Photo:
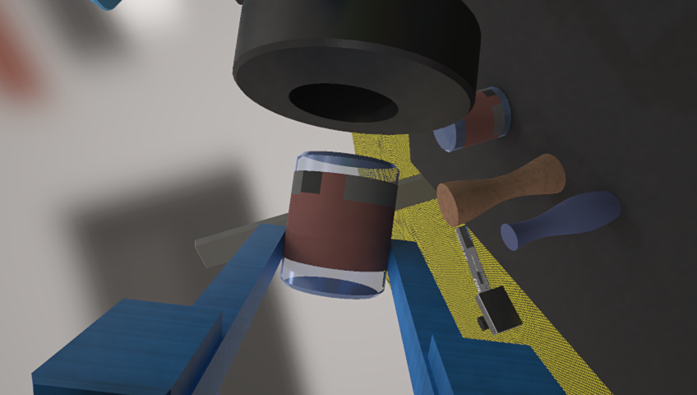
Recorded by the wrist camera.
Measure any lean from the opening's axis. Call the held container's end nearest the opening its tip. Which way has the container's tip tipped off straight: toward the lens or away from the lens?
Toward the lens, by 2.6°.

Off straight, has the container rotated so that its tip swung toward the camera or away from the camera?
Toward the camera

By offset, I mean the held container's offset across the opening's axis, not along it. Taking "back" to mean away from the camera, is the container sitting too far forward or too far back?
too far back

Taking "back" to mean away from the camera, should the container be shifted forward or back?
forward

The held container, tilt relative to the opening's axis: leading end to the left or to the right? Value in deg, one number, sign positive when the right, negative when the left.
0.6

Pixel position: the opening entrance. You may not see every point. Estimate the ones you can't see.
(343, 105)

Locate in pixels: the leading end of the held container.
(348, 160)

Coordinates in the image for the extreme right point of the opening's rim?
(397, 112)

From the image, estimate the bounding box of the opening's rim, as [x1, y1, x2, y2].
[288, 83, 398, 122]

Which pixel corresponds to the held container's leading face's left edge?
(301, 154)

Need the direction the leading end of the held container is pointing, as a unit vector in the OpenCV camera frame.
[0.13, -0.99, 0.03]

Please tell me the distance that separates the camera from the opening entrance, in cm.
15.9 cm

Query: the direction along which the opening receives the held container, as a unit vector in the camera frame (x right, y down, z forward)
[0.12, -0.99, 0.08]

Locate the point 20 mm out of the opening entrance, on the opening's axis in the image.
(337, 153)

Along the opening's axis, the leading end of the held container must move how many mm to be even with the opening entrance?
21.3 mm

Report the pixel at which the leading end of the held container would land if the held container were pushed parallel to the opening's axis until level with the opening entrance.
(354, 112)

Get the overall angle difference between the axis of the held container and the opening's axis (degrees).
2.7°
